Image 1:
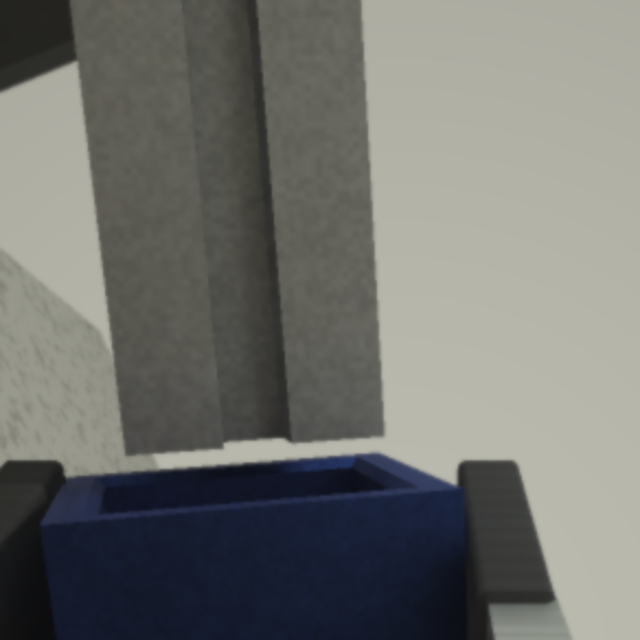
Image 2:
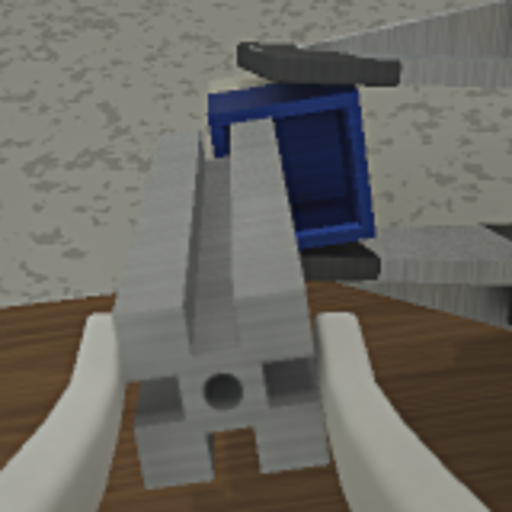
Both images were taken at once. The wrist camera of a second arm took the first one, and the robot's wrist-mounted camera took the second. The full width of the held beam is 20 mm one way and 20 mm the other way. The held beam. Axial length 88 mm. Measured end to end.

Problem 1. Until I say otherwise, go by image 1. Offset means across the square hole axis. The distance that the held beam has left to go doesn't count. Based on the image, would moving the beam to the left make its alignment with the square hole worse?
No
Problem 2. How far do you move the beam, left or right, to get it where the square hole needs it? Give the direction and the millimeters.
0.8 mm left
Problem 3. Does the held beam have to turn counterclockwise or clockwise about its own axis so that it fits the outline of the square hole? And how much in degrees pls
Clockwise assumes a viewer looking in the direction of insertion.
0.0 deg
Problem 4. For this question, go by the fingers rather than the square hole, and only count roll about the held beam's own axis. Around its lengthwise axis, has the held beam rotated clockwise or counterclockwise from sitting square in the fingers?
Counterclockwise
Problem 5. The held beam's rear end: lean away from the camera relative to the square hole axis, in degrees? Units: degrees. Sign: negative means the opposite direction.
0.0
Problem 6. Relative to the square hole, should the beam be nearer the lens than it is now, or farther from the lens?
Nearer
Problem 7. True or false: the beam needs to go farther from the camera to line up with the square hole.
False
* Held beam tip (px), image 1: [246, 436]
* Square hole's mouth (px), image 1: [240, 482]
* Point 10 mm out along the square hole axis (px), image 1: [227, 344]
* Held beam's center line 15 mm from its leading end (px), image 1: [229, 249]
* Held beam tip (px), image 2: [224, 181]
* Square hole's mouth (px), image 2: [293, 177]
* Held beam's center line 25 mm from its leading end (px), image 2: [223, 221]
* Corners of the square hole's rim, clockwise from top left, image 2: [227, 129], [343, 111], [357, 223], [244, 240]
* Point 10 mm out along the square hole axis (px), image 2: [296, 191]
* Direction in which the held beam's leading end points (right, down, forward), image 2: [0.00, -0.31, 0.95]
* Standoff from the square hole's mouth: 2.3 mm
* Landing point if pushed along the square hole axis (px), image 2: [224, 178]
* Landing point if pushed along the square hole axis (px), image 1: [248, 464]
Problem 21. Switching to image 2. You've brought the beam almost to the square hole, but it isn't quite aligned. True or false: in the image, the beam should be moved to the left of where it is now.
False
